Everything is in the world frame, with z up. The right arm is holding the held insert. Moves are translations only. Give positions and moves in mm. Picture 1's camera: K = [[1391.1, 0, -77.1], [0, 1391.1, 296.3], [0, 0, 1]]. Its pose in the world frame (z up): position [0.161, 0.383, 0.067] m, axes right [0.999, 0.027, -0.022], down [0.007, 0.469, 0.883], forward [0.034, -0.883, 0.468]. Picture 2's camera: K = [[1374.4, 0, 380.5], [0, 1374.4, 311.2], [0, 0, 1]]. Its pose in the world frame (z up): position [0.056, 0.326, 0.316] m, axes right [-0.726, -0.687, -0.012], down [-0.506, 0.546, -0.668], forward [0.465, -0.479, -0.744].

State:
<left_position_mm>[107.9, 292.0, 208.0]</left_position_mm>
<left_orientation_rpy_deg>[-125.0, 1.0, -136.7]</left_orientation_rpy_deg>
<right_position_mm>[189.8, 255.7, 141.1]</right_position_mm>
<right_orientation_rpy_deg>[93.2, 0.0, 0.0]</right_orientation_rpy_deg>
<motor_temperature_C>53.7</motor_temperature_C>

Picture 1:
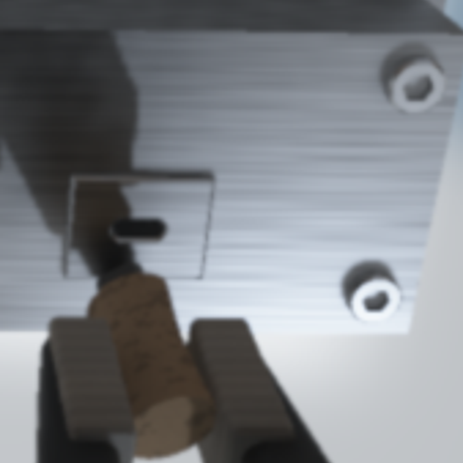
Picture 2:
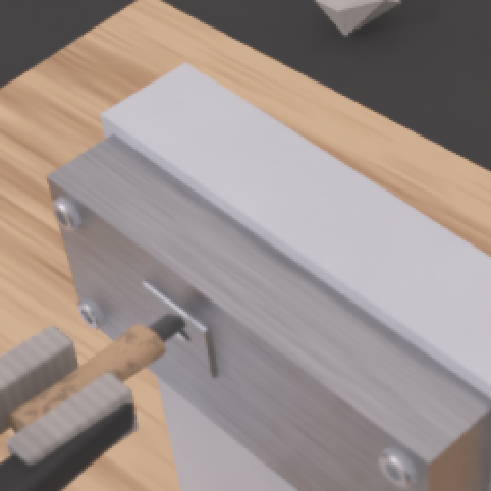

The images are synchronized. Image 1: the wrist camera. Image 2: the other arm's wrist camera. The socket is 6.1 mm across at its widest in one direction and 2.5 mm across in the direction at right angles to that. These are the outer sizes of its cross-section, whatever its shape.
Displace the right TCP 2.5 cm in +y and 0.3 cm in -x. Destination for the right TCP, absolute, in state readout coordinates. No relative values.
[186.8, 280.7, 141.1]
